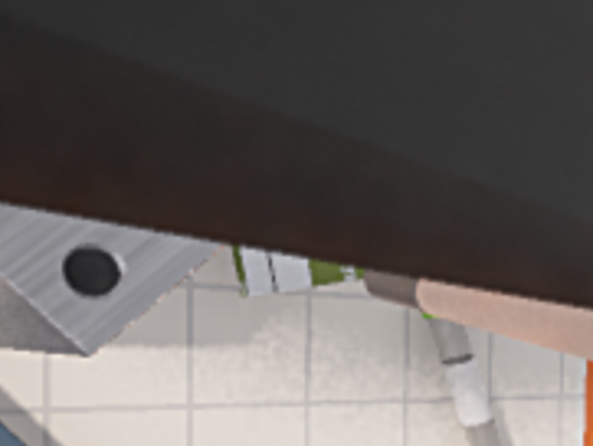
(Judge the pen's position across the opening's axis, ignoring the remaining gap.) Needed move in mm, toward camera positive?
5 mm
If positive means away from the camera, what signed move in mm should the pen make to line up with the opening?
-5 mm
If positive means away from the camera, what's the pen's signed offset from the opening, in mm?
+5 mm
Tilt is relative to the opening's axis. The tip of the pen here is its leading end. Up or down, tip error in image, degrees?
Up 8°
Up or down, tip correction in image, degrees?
Down 8°
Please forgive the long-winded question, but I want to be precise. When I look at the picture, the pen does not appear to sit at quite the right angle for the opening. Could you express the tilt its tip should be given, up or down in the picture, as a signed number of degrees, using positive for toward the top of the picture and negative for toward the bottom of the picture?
-8°
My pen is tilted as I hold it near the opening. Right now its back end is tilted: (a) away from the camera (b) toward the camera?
b
